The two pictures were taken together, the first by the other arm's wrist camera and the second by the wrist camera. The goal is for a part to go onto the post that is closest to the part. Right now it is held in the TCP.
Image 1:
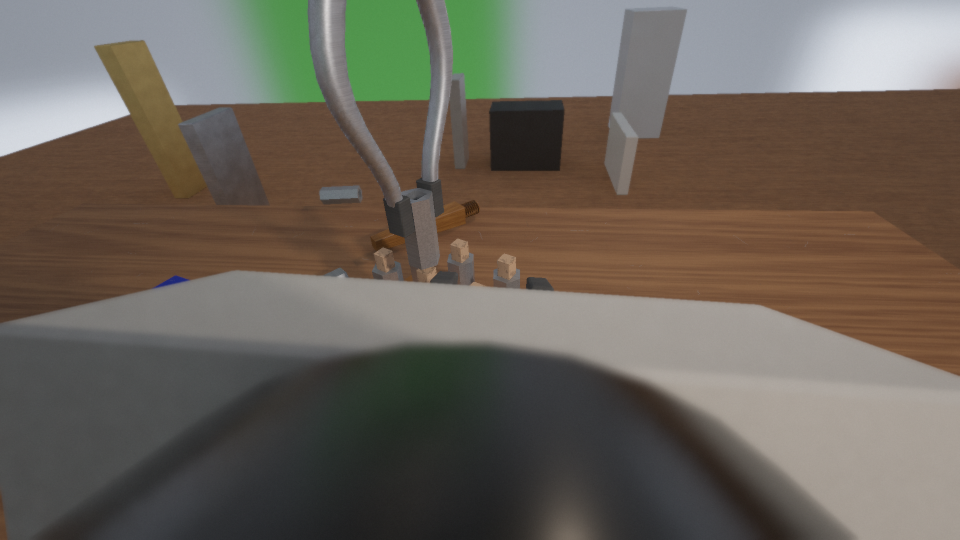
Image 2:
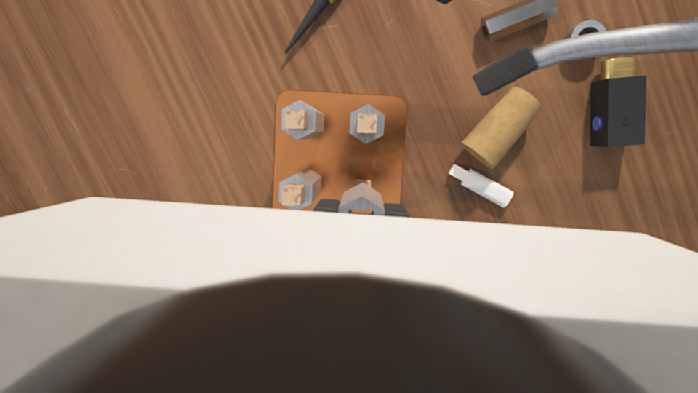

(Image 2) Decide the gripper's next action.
It's lined up and straight, so slide it straight on.
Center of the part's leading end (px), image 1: (424, 260)
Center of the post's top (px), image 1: (426, 268)
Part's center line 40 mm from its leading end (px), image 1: (416, 203)
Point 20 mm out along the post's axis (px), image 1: (422, 242)
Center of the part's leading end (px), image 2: (361, 203)
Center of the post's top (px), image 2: (362, 201)
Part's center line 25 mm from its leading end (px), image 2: (361, 212)
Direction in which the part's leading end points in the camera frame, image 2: [0.04, -0.15, 0.99]
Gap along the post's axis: 6 mm
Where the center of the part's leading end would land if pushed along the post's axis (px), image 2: (362, 201)
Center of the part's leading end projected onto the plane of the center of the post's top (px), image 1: (426, 268)
